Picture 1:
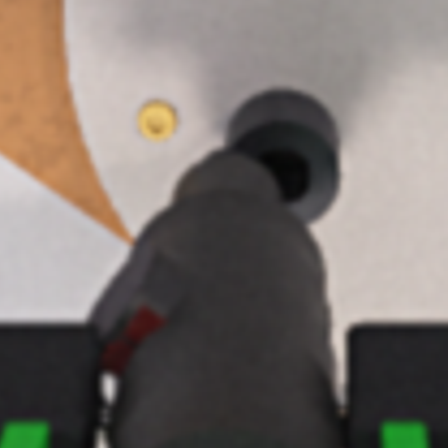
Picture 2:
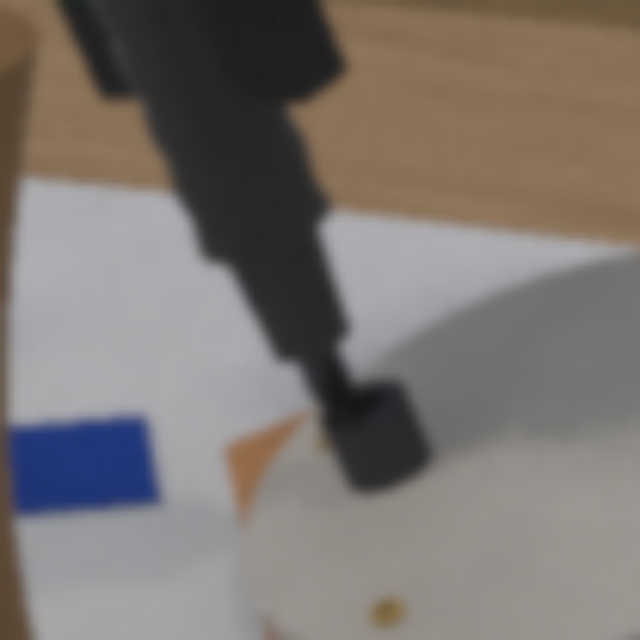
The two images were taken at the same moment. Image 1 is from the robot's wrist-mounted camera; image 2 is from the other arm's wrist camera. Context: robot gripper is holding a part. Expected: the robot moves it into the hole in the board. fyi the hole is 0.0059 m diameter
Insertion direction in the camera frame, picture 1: [0.00, -0.36, 0.93]

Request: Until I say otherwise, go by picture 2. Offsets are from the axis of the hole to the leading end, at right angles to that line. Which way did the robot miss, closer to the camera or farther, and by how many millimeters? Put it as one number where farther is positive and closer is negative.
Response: +4.6 mm

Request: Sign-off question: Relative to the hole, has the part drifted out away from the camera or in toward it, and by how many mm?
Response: Out away from the camera, 4.6 mm
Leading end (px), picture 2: [334, 395]

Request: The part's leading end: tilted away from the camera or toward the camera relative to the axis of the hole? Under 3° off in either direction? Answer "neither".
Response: neither

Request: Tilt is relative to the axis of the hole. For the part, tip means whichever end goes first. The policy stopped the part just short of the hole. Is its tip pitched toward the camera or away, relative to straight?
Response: Its tip is pitched away from the camera.
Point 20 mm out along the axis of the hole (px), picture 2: [300, 265]
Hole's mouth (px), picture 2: [361, 404]
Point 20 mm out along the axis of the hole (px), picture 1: [279, 265]

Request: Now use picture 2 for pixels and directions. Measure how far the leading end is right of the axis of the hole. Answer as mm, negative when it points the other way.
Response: -2.6
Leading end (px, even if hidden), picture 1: [226, 172]
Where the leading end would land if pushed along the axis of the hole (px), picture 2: [335, 397]
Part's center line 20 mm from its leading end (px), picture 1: [225, 260]

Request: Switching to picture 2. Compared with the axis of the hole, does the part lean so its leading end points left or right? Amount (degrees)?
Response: 1° left
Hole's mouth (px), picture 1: [281, 177]
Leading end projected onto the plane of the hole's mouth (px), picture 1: [226, 171]

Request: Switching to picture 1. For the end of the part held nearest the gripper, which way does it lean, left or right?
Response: right

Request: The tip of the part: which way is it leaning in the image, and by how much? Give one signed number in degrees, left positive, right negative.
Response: 2°

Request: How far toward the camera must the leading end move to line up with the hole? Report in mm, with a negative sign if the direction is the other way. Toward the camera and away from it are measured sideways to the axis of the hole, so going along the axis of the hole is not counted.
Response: -0.2
